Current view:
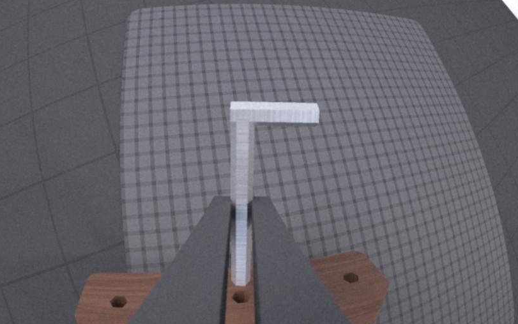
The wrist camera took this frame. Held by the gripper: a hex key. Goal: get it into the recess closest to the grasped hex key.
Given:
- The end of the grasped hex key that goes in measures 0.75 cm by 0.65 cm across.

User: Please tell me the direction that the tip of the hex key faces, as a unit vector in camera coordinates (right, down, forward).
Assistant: [-0.01, 0.97, 0.25]
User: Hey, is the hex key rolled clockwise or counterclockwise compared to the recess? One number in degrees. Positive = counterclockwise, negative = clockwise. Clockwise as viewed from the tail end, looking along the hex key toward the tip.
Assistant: -10
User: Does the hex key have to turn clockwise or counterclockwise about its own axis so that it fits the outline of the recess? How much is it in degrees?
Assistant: Counterclockwise, 10°
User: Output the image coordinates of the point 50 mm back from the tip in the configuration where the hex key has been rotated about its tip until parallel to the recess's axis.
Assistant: (242, 166)
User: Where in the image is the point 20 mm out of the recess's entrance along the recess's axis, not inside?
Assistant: (241, 261)
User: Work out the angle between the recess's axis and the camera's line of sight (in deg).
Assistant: 44°
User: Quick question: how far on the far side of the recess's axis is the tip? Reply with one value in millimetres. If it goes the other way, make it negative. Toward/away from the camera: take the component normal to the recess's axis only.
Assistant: 1.0
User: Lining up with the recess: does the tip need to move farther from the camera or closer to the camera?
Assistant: Closer
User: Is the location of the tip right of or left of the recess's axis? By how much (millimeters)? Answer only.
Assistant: Left, 0.3 mm
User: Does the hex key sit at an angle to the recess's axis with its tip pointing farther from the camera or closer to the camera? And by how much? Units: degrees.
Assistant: 0°
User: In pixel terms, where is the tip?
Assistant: (240, 281)
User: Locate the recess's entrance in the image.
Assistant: (241, 296)
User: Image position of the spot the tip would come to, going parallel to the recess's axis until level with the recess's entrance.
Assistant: (240, 295)
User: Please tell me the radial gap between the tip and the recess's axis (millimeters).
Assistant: 1.0 mm
